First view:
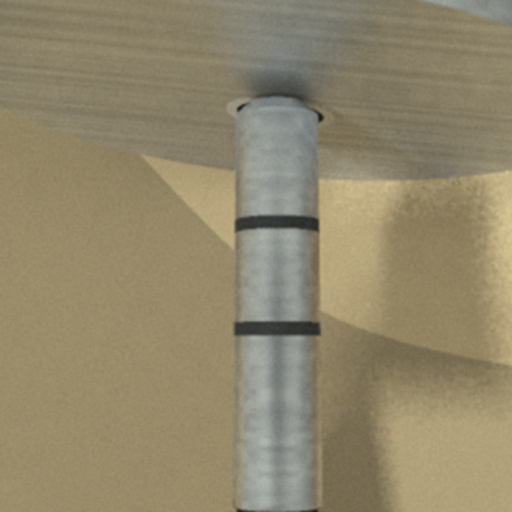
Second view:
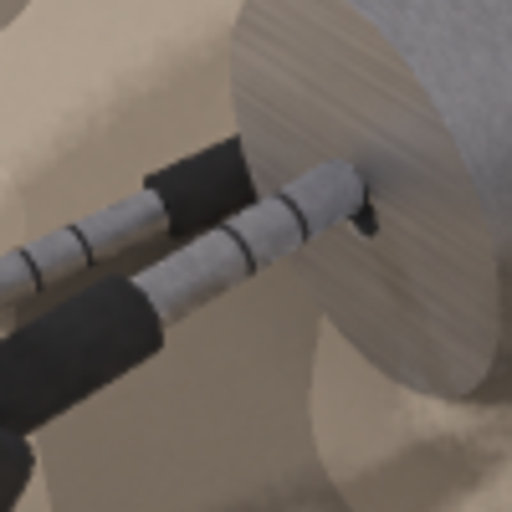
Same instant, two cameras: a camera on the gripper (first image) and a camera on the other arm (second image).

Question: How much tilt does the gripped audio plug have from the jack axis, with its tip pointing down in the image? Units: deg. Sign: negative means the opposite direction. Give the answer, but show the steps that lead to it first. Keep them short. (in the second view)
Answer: Tip at [351, 179]
30 mm back along its center line: [135, 313]
If it were straight, that would be at [117, 291]
The difference has a component of 26.8 px down in the image
At about 9.66 px/mm, that's 26.8 / 9.66 = 2.8 mm
Its back end leans asin(2.8 / 30) = 5° that way, so its tip points up in the image
Answer: -5
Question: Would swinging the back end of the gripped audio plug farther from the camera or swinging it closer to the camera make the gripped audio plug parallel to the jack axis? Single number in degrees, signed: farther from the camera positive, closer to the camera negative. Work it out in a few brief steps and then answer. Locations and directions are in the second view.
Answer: Tip at [351, 179]
30 mm back along its center line: [135, 313]
If it were straight, that would be at [117, 291]
The difference has a component of 4.8 px closer to the camera
At about 3.11 px/mm, that's 4.8 / 3.11 = 1.5 mm
Its back end leans asin(1.5 / 30) = 3° that way, so its tip points farther from the camera
Answer: +3
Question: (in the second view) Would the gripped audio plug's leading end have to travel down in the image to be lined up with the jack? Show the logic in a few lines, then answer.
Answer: Tip at [351, 179], jack at [359, 208]
Gap along the axis ≈ 0.4 mm
Pushed straight in, it lands at [354, 178]
Its miss has a component of 29.2 px up in the image
Scale that way ≈ 8.94 px/mm
Offset = 29.2 / 8.94 = 3.3 mm
Answer: yes
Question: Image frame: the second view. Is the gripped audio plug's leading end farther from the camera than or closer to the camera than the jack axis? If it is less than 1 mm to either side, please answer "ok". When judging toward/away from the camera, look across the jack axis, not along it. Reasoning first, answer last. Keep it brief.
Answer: The second view: tip at [351, 179], jack at [359, 208]
The first view: tip at [276, 104], jack at [280, 113]
Let g be the gap along the axis, d the offset away from the second view's camera, and s the offset downward in the second view
s ≈ -3.3 mm
In the second view it looks -0.6 mm out along the axis: 0.9 g + 0.44 d = -0.6
In the first view it looks -0.3 mm across the axis (right is positive): -0.78 d + 0.62 s = -0.3
Solving: g = 0.4 mm, d = -2.2 mm
Answer: closer
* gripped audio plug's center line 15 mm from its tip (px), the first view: [277, 301]
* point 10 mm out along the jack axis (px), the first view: [268, 235]
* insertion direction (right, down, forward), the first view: [0.10, -0.95, 0.28]
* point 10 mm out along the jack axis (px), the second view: [285, 244]
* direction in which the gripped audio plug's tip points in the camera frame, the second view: [0.71, -0.48, 0.51]
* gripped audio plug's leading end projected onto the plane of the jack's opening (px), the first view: [277, 99]
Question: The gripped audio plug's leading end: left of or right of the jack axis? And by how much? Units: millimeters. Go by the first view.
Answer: 0.3 mm left
